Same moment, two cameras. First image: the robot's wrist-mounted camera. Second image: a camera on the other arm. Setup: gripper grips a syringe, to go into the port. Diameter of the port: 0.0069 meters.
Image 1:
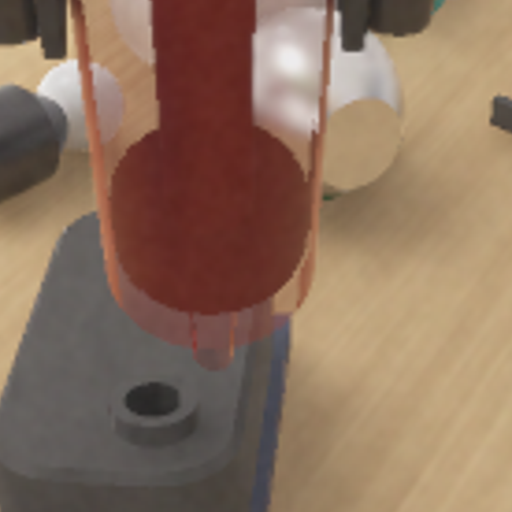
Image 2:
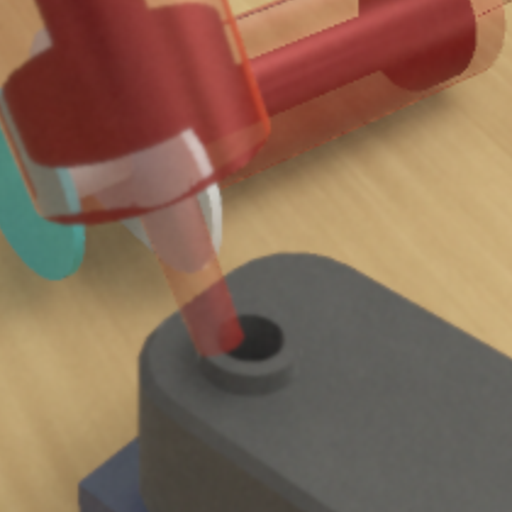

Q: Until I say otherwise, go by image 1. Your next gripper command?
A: Swing the syringe's back end 25° away from the viewer, pivoting on its tip. Shift the syringe 0.007 m to the left and 0.001 m toward the viewer. Then slide it straight in.
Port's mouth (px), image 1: [153, 399]
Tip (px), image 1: [213, 354]
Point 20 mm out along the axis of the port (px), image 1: [145, 252]
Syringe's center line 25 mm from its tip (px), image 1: [209, 227]
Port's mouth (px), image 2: [250, 337]
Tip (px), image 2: [219, 342]
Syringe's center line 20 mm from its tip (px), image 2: [149, 156]
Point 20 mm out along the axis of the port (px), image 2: [260, 180]
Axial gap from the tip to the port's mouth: 0.006 m
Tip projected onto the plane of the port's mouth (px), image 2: [217, 384]
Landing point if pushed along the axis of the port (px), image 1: [214, 393]

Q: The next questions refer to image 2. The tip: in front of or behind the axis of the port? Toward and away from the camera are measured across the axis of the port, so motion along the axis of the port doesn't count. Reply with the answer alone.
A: In front

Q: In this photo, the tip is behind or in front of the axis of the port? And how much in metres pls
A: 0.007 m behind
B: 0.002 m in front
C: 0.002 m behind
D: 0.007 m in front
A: D
